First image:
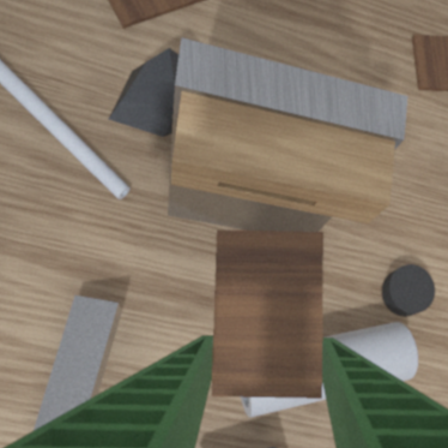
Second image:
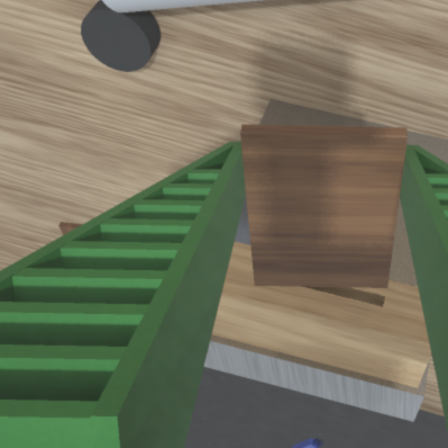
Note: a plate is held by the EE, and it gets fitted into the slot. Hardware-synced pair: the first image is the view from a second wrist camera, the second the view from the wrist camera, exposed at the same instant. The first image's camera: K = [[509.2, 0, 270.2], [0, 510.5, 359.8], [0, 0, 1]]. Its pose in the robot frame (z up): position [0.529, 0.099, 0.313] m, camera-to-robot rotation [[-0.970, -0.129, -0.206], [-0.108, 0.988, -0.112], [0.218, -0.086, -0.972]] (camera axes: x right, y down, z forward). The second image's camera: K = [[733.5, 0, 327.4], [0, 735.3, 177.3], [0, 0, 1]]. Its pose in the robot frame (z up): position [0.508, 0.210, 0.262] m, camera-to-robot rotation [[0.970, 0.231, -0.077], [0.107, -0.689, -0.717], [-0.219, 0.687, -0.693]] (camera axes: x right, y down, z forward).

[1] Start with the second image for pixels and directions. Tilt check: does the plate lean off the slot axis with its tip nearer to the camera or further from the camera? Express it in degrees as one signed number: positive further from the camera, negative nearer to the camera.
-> 1
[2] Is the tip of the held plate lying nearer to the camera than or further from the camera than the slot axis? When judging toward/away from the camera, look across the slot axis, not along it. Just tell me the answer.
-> nearer
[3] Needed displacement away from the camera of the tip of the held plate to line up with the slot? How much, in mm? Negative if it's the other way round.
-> 14.0
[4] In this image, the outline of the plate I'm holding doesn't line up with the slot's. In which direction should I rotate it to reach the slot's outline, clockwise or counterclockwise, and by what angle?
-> Clockwise, 12°.
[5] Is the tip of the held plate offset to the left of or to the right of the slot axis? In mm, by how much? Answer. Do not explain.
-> left, 1.3 mm
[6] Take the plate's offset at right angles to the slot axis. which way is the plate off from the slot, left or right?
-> left
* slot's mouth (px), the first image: (267, 194)
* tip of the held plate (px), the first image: (269, 232)
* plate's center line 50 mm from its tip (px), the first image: (267, 365)
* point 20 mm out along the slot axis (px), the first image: (262, 241)
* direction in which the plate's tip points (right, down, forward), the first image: [0.02, -0.99, 0.11]
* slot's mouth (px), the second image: (324, 286)
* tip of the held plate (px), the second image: (321, 282)
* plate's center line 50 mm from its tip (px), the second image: (323, 164)
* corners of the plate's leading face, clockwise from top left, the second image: (255, 276), (387, 279), (387, 288), (254, 286)
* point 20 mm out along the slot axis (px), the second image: (331, 249)
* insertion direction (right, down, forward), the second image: [-0.11, 0.69, 0.72]
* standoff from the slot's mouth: 20.8 mm
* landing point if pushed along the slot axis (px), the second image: (314, 321)
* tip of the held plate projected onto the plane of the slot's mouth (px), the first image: (275, 179)
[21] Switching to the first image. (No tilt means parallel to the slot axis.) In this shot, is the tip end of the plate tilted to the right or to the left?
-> It's tilted to the left.
